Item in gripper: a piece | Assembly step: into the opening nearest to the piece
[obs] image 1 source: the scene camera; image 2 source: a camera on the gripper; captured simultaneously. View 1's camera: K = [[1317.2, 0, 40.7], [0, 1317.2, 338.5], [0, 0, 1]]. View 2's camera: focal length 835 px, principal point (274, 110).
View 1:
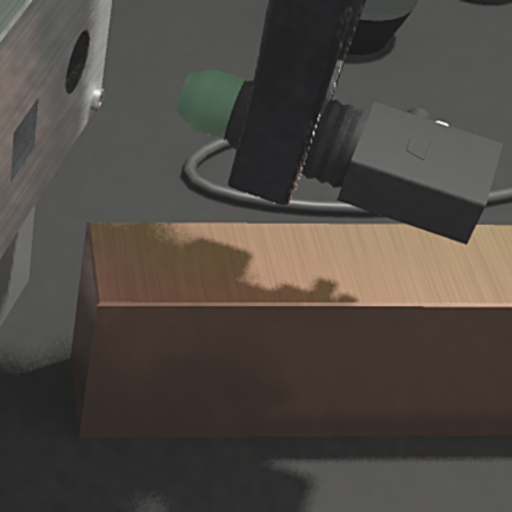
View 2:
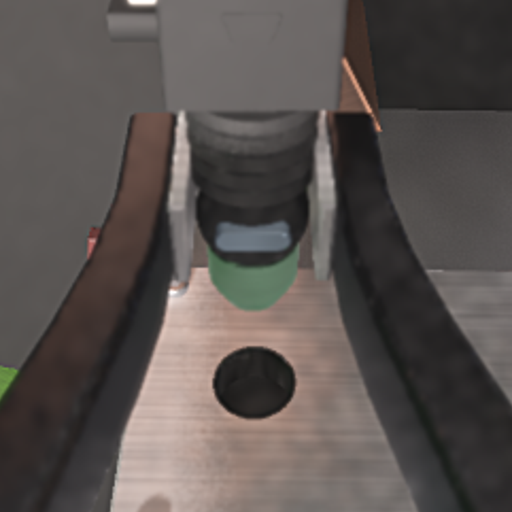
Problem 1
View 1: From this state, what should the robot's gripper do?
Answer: It's lined up and straight, so slide it straight in.
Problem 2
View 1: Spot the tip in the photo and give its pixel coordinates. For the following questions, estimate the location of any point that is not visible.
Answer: (183, 93)
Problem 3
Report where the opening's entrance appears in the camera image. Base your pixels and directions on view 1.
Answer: (77, 62)
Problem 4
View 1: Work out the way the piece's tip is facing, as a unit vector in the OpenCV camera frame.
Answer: [-0.92, -0.35, 0.18]
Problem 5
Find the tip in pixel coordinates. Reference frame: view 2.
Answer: (253, 289)
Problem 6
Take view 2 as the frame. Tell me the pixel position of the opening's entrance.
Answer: (254, 381)
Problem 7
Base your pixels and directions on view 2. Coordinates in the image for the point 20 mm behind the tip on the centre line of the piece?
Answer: (252, 192)
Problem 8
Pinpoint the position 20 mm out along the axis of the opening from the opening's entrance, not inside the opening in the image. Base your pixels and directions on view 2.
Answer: (253, 308)
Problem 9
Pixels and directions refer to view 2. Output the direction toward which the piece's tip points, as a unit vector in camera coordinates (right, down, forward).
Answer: [-0.01, 0.81, 0.59]
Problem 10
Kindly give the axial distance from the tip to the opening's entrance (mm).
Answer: 25 mm
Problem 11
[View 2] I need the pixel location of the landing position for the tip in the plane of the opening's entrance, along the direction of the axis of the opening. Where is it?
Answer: (253, 381)
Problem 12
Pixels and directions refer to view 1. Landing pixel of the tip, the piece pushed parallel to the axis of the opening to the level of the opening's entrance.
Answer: (77, 62)
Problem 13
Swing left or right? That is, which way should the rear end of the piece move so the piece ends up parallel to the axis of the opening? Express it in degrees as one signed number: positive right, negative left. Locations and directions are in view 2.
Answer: 0
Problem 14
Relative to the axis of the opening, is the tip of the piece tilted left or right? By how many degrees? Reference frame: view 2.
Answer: 0°
